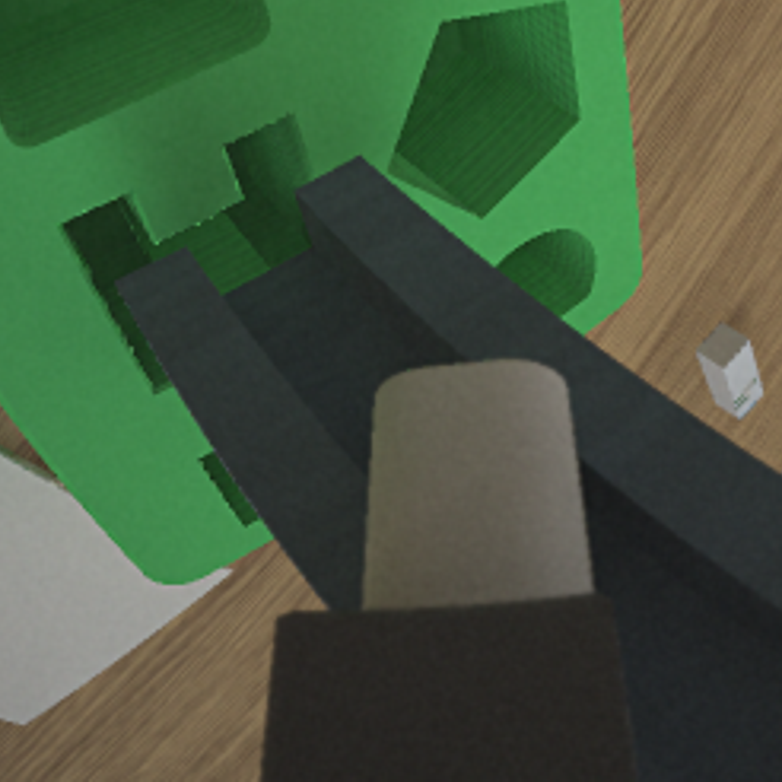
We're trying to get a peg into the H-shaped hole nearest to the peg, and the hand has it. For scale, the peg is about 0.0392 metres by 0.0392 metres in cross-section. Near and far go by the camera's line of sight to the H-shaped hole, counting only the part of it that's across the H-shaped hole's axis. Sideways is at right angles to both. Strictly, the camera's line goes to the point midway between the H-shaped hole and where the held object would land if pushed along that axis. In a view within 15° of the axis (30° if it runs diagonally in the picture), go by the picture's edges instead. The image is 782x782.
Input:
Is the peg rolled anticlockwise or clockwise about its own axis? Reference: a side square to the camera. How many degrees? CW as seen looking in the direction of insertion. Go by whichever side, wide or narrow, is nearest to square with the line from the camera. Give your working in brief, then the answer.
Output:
Across its tip, its midline runs from (169, 363) to (377, 248)
Square to the camera, that would run from (179, 376) to (370, 234)
So it's rolled about 11° clockwise
So: clockwise, 11°

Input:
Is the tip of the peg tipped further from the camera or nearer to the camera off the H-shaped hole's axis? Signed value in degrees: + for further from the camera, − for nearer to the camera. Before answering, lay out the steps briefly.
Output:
If it were straight, the peg would be seen about 46° from end-on
It's seen about 46° from end-on
Its tail end leans 46 - 46 = 0°
So: 0

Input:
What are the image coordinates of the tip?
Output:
(275, 306)

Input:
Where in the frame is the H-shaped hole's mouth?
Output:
(218, 263)

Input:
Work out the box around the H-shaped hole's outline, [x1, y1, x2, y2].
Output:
[72, 124, 343, 386]

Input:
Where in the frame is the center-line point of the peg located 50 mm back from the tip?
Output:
(483, 534)

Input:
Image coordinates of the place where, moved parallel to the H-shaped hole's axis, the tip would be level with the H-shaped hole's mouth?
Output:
(231, 250)

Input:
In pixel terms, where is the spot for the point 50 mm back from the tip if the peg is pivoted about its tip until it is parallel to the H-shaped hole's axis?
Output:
(481, 534)
